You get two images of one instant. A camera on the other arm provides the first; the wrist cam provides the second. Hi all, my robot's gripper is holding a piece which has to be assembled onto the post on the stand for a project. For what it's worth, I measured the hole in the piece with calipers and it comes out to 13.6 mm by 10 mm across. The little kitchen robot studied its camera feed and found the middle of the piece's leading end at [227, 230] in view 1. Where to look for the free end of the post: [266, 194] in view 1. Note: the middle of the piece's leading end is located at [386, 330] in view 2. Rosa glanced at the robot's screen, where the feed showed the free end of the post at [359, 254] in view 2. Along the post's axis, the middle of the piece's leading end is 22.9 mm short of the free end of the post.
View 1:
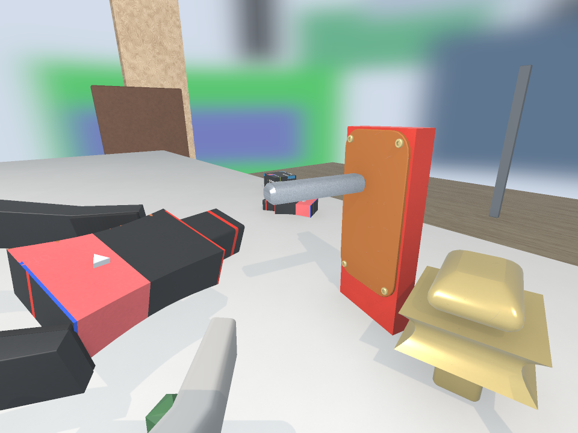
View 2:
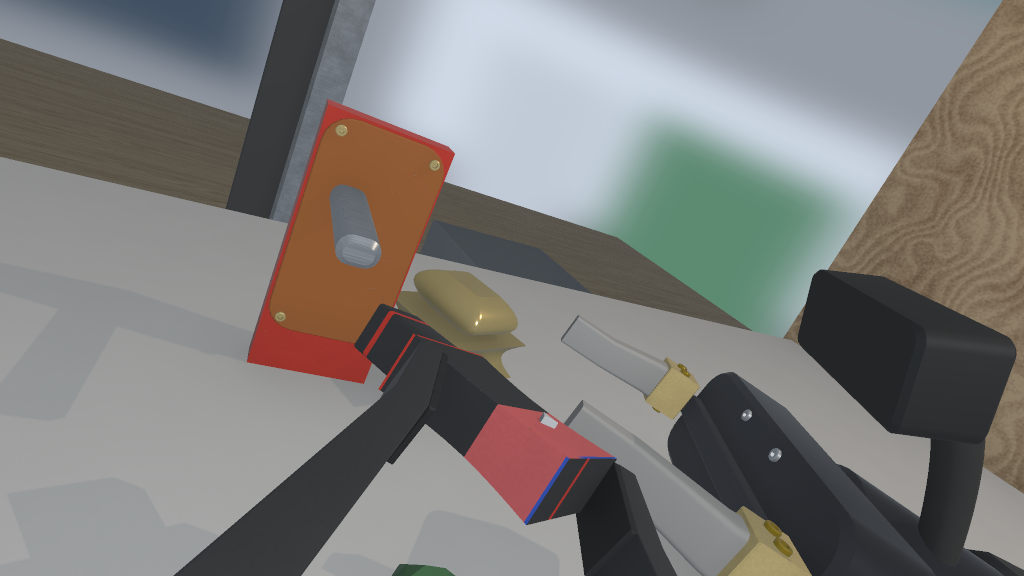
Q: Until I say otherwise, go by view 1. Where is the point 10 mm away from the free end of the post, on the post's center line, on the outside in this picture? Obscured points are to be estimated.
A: [247, 197]
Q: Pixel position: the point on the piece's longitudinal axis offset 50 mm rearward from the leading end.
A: [110, 277]
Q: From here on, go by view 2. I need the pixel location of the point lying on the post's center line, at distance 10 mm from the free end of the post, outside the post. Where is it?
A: [361, 268]
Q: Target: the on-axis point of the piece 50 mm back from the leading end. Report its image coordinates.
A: [518, 440]
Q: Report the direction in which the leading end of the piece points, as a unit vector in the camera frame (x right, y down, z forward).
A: [-0.72, -0.48, 0.50]
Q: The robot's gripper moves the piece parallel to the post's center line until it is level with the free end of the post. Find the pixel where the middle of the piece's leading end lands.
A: [378, 294]
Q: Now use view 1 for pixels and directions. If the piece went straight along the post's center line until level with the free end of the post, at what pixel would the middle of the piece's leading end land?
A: [275, 221]
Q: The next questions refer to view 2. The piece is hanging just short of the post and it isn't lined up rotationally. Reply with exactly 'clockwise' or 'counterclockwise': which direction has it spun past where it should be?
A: clockwise
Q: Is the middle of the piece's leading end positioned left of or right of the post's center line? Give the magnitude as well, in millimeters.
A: right, 3.0 mm
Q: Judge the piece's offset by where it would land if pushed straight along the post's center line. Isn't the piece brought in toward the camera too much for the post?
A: No
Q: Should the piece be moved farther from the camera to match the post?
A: No
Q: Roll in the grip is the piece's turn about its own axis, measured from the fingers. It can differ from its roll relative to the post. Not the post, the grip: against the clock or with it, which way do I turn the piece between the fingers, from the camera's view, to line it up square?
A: with
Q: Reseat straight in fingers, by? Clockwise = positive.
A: +3°
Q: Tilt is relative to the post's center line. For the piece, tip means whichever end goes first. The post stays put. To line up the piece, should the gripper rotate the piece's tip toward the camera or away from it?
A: Rotate the tip 15° away from the camera.
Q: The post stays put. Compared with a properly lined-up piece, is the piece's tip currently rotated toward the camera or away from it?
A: The tip is rotated 15° toward the camera.
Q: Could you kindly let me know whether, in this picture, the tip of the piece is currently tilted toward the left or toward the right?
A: The tip is tilted toward the left.
